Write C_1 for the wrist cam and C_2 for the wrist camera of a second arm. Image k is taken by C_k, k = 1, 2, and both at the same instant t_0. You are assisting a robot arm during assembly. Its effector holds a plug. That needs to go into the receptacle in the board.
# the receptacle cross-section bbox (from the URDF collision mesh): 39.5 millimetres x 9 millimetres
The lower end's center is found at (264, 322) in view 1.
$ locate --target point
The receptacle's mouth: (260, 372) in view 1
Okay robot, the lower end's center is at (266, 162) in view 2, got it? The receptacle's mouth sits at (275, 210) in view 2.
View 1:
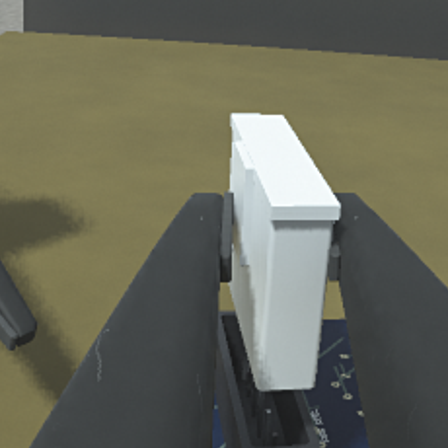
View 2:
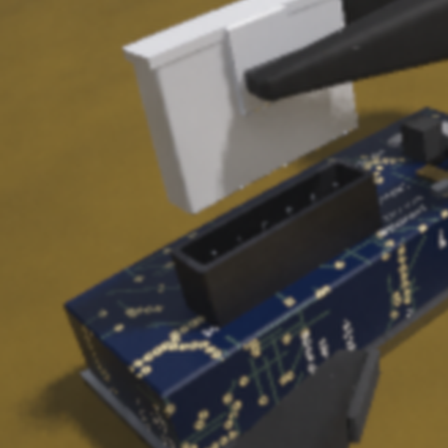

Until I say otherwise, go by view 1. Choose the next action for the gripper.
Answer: It's lined up and straight, so slide it straight in.
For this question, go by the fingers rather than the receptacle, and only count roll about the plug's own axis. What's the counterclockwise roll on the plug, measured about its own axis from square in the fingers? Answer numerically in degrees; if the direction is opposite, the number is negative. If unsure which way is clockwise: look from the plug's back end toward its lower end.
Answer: 8
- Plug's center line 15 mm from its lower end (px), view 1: (271, 239)
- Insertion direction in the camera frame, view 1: [-0.06, 0.96, 0.26]
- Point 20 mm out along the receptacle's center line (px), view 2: (256, 114)
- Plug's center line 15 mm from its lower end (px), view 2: (251, 88)
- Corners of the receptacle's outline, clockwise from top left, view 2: (177, 249), (337, 161), (366, 174), (203, 266)
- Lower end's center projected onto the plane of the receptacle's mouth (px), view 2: (276, 210)
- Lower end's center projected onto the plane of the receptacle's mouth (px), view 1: (259, 373)
